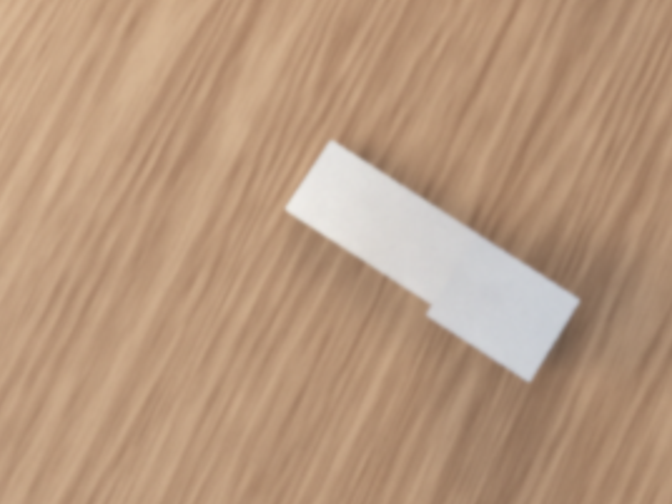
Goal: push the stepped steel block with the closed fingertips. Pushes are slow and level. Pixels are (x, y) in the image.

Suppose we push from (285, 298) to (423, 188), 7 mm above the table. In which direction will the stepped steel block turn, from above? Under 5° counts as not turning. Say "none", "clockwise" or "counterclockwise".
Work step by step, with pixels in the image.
In the image, it goes mostly right.
The center of mass is at (467, 278).
The push's line passes above the center of mass.
Pushing right, above the center of mass, turns it clockwise.
Answer: clockwise
